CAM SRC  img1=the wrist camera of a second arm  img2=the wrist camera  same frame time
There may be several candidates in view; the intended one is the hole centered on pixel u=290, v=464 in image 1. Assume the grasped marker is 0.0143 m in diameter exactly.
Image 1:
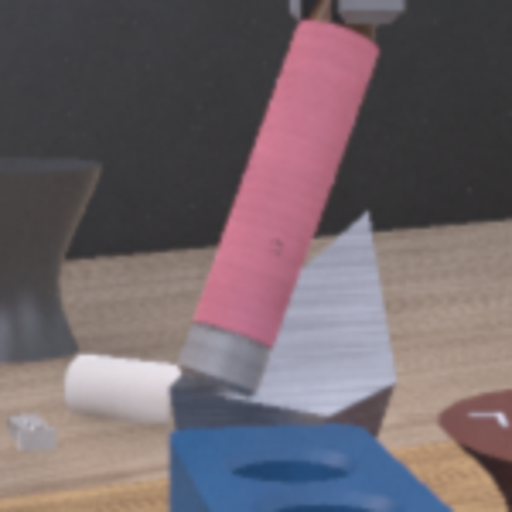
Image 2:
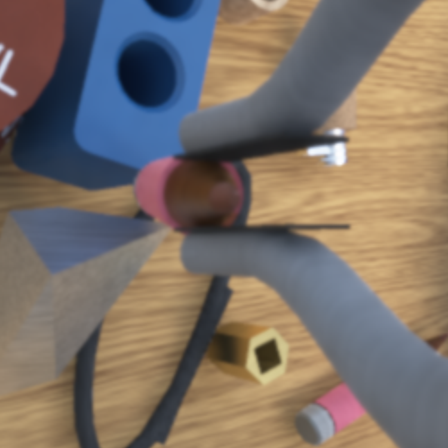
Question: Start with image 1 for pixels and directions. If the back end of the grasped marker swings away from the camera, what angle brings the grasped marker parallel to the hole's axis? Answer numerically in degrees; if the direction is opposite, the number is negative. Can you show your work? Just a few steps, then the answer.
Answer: If it were straight, the grasped marker would be seen about 78° from end-on
It's seen about 93° from end-on
Its back end leans 93 - 78 = 15° farther from the camera, so its leading end points closer to the camera
So: -15

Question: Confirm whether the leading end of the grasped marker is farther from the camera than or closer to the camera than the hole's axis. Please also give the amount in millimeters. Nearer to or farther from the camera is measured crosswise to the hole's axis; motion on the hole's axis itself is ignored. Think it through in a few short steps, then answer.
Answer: Image 1: leading end at [215, 385], hole at [290, 464]
Image 2: leading end at [161, 188], hole at [150, 72]
Let g be the gap along the axis, d the offset away from image 1's camera, and s the offset to the right in image 1
s ≈ -12.1 mm
In image 1 it looks 13.1 mm out along the axis: 0.97 g + 0.25 d + 0.01 s = 13.1
In image 2 it looks -9.1 mm out along the axis: 0.53 g - 0.66 d - 0.53 s = -9.1
Solving: g = 6.3 mm, d = 28.5 mm
So: farther, 28.5 mm

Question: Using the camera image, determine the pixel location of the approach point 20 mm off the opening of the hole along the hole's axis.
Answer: [292, 335]

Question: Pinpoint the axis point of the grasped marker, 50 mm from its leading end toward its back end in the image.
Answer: [314, 106]

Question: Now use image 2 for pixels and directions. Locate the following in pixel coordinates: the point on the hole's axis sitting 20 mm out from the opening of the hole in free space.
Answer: [191, 54]

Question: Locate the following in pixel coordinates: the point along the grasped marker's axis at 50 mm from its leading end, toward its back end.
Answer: [189, 192]

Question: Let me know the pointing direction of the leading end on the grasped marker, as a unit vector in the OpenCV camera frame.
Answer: [-0.14, -0.09, 0.99]

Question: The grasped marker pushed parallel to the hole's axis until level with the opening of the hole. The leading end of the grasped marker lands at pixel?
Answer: [149, 190]

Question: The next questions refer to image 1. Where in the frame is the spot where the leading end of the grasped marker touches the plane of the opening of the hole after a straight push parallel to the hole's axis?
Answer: [214, 421]
